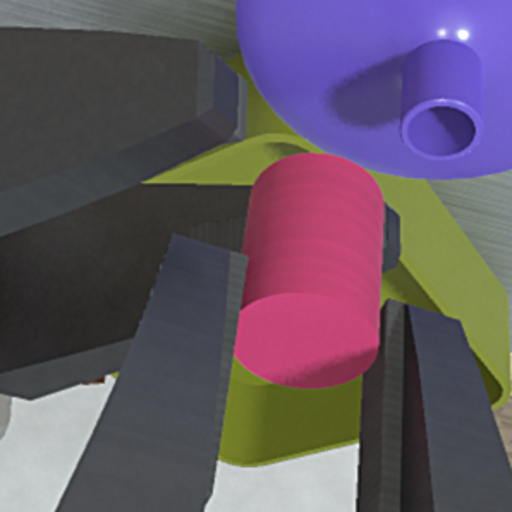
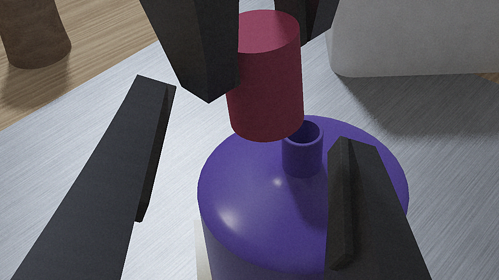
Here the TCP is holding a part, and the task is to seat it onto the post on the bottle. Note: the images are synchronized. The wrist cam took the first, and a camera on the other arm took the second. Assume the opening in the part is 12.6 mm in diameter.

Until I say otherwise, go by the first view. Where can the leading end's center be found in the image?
(317, 202)
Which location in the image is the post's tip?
(441, 131)
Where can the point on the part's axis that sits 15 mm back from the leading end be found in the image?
(308, 290)
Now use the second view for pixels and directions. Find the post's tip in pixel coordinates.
(302, 131)
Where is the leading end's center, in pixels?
(267, 118)
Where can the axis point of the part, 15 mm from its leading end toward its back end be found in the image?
(261, 63)
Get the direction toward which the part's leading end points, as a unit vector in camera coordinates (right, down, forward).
[0.11, 0.74, 0.66]
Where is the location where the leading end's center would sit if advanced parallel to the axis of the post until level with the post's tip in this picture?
(269, 167)
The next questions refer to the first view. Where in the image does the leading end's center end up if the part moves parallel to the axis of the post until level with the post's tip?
(326, 113)
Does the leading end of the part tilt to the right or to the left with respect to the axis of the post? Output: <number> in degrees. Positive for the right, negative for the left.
-1
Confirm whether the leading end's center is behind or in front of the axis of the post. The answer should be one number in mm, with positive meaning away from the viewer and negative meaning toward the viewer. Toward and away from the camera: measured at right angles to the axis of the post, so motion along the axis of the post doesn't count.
-2.4
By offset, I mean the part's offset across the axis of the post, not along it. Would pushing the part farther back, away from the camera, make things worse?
No
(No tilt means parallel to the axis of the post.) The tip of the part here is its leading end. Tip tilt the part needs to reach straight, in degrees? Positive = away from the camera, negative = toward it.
-4°
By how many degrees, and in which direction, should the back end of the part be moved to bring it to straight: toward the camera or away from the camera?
4°, away from the camera
